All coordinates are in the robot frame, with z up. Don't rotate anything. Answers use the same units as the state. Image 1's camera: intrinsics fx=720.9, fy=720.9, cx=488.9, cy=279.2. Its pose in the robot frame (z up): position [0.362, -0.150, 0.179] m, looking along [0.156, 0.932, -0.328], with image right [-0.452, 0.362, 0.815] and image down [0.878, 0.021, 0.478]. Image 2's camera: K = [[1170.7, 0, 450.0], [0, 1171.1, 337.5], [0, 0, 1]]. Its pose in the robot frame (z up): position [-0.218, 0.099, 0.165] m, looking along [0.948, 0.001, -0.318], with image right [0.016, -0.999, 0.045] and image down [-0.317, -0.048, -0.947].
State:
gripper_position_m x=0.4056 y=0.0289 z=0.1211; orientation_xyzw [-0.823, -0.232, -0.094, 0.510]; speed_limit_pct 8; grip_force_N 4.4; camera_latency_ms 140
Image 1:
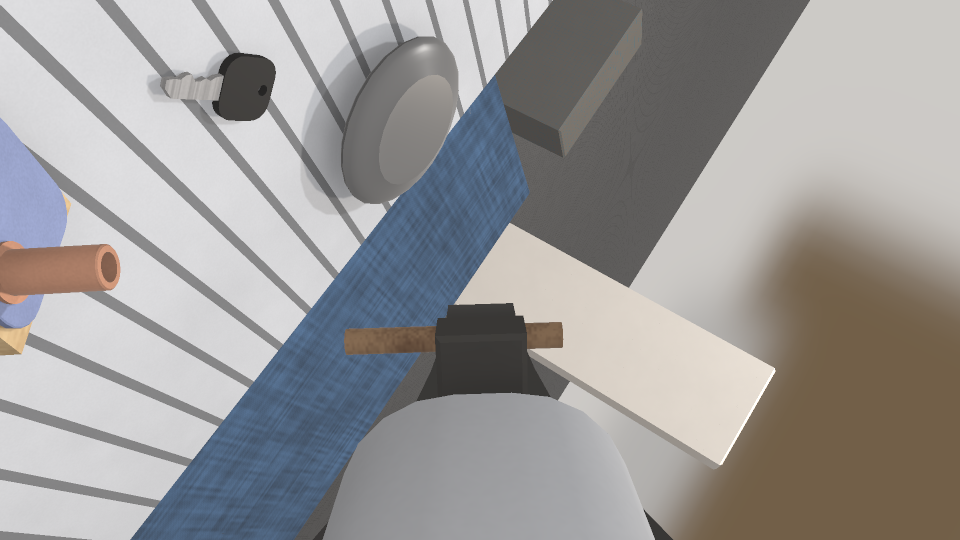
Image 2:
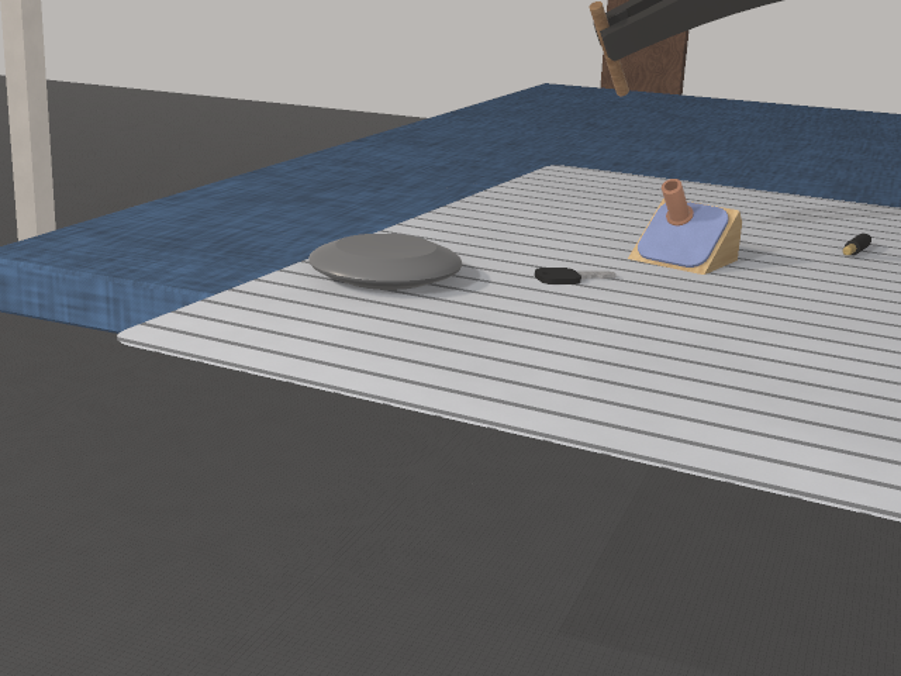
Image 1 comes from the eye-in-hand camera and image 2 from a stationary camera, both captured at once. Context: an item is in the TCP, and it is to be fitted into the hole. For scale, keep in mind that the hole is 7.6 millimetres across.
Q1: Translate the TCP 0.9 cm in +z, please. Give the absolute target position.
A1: x=0.4056 y=0.0289 z=0.1301
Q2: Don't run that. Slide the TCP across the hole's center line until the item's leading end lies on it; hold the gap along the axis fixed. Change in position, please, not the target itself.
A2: x=-0.0212 y=-0.0126 z=-0.0077
